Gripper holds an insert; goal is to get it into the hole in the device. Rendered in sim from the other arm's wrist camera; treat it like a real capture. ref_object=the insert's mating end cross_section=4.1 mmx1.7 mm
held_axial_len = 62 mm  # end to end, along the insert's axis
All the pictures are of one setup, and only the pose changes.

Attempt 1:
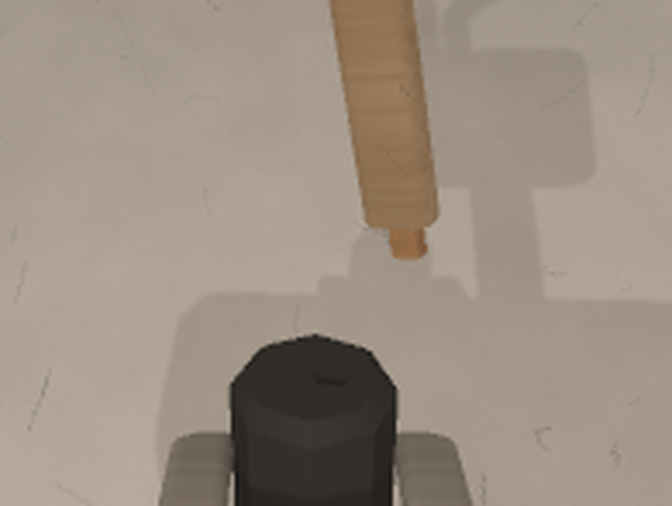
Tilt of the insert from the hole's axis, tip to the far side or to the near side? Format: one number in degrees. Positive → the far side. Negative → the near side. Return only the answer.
-0.4
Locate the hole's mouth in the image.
(332,378)
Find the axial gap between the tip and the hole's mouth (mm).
16.2

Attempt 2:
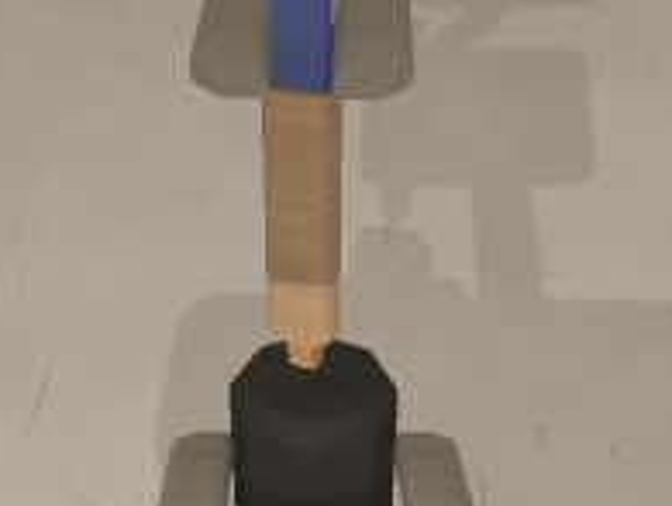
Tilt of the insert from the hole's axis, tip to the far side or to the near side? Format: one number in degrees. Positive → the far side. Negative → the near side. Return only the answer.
0.0
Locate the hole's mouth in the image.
(332,378)
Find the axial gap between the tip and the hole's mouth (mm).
2.9

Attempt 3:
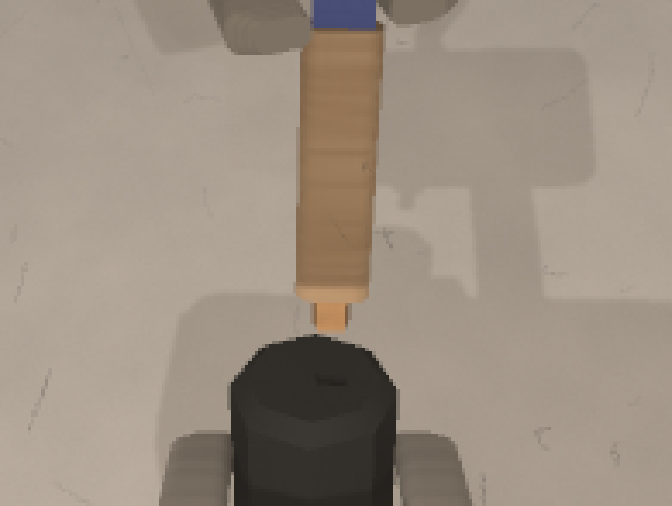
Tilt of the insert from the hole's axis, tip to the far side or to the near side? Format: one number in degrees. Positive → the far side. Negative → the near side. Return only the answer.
-2.8
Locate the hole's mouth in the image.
(332,378)
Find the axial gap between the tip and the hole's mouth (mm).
9.0

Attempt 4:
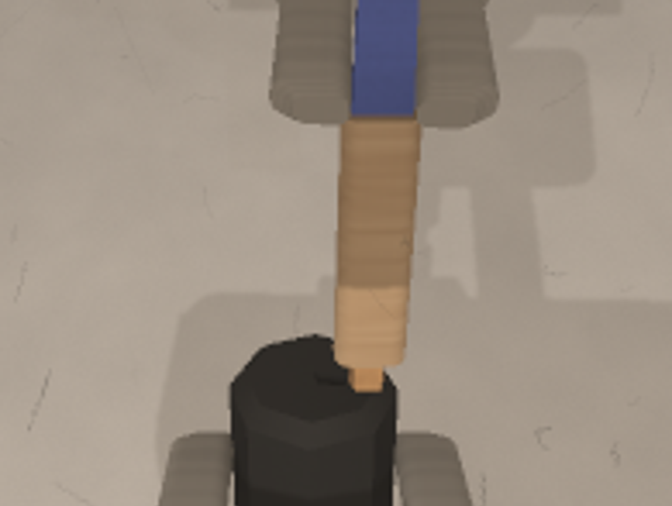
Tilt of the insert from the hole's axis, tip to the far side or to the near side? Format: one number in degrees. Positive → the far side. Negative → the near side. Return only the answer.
0.2
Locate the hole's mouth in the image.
(332,378)
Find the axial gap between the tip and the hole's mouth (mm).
0.8

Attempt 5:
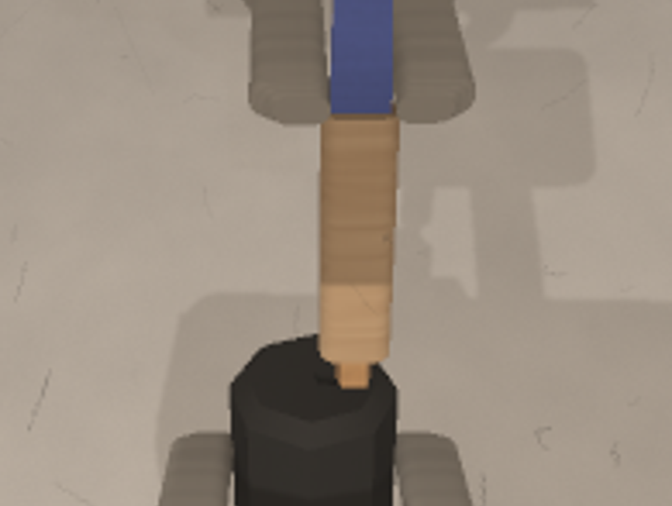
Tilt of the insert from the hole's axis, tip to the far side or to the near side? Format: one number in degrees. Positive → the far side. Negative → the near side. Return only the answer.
0.0
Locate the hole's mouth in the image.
(332,378)
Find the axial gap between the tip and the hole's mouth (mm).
0.5

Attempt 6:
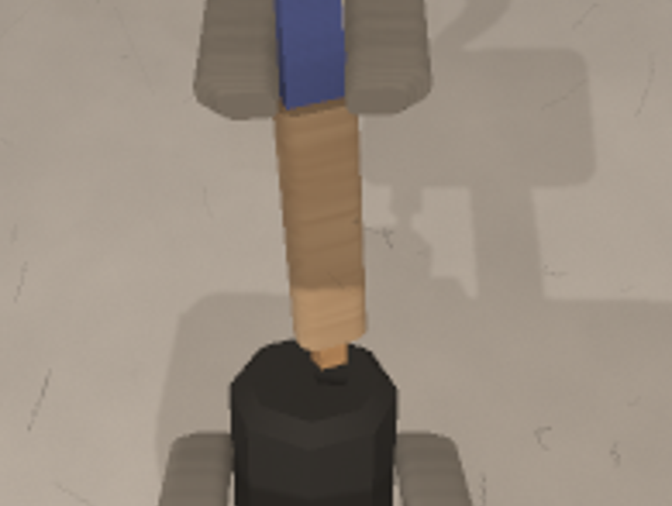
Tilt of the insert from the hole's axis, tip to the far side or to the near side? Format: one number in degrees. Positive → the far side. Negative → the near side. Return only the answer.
6.8
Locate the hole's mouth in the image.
(332,378)
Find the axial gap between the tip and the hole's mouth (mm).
3.7

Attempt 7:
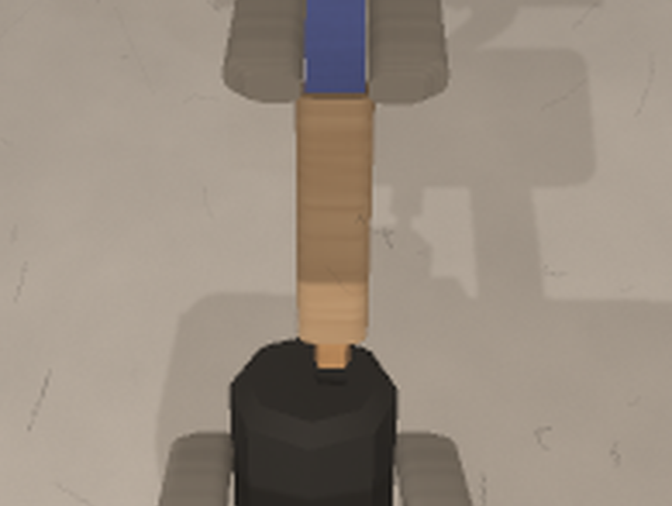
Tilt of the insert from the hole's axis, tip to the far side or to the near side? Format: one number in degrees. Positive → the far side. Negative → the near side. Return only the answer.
0.0
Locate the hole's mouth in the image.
(332,378)
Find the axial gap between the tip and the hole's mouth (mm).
2.2

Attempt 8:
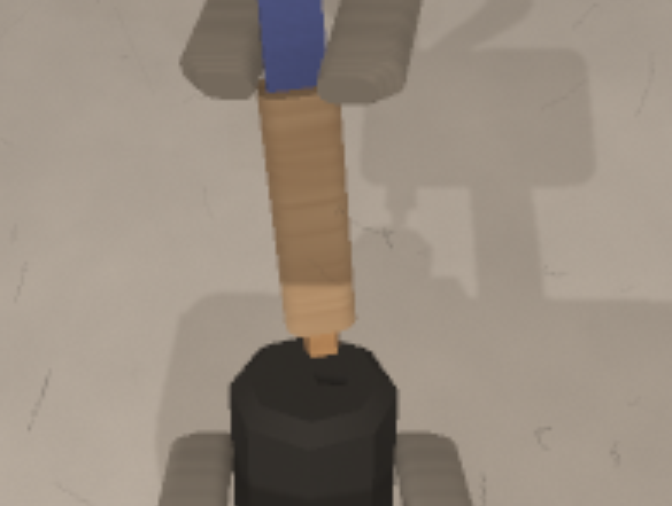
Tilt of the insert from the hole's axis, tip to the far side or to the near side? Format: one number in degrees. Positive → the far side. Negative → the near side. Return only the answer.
5.2
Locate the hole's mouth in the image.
(332,378)
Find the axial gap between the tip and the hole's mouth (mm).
4.2
